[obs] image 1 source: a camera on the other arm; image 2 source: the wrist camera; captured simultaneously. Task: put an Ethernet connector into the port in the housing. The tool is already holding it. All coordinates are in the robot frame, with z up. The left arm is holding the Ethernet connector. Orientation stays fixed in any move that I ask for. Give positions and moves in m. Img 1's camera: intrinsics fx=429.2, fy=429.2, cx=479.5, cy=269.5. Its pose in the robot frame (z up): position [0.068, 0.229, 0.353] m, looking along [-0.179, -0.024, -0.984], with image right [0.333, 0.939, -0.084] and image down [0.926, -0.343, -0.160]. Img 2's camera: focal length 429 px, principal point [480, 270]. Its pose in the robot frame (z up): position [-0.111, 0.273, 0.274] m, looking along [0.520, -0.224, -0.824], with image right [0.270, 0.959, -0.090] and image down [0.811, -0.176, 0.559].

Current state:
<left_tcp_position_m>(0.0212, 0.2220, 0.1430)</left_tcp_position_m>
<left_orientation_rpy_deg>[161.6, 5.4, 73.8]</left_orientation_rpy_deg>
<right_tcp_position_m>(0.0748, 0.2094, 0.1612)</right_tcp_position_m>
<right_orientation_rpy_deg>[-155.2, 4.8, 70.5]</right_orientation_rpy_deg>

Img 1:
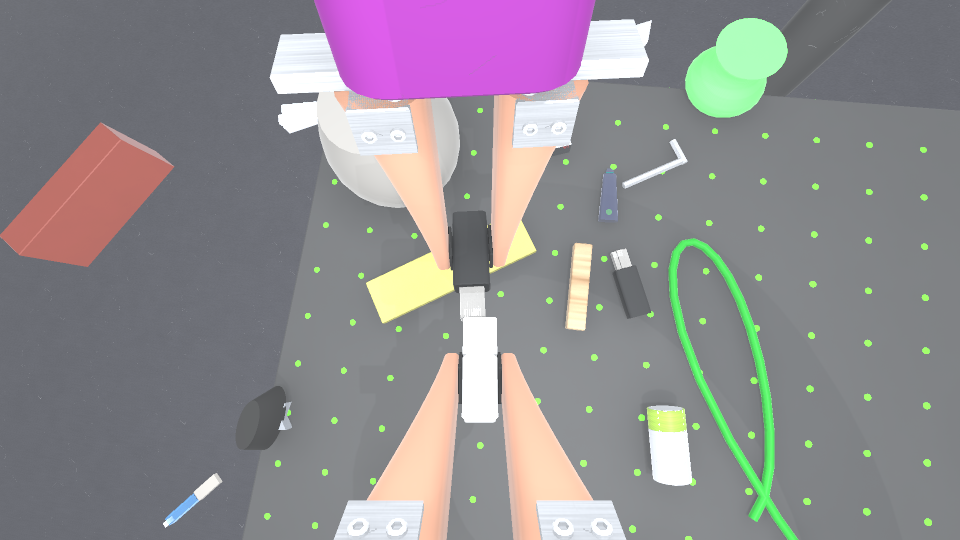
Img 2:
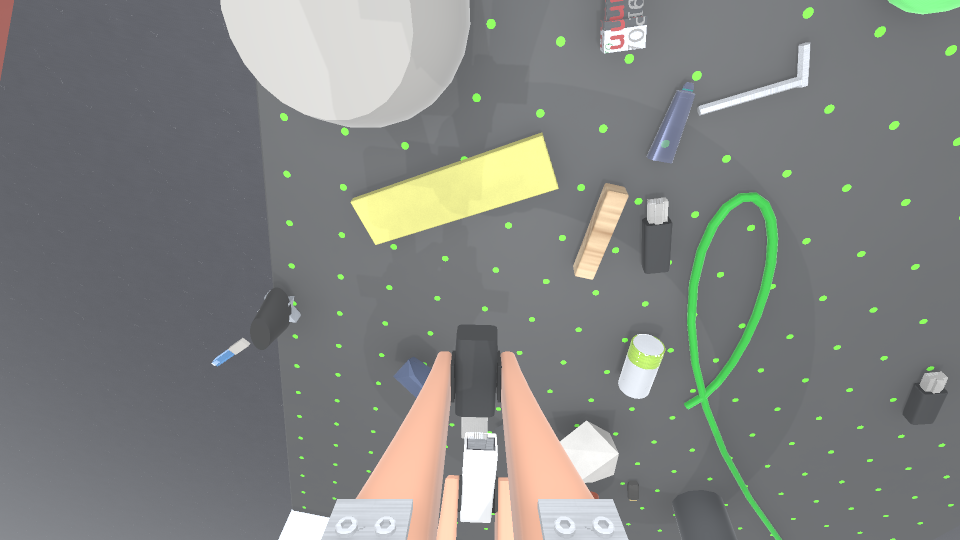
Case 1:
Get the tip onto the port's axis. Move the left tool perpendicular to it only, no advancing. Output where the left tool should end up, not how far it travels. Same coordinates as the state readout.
(0.0216, 0.2255, 0.1463)
